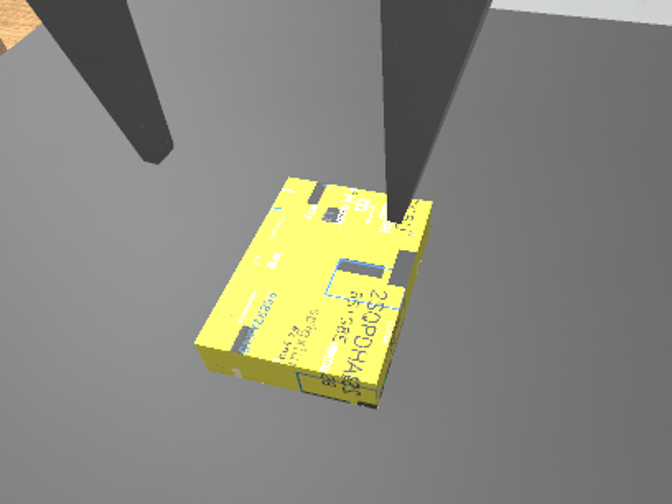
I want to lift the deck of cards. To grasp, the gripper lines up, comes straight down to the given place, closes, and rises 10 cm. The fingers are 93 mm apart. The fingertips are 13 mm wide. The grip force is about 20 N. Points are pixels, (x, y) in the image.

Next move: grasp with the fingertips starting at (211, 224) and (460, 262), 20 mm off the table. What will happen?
The fingers miss it, and close on air.
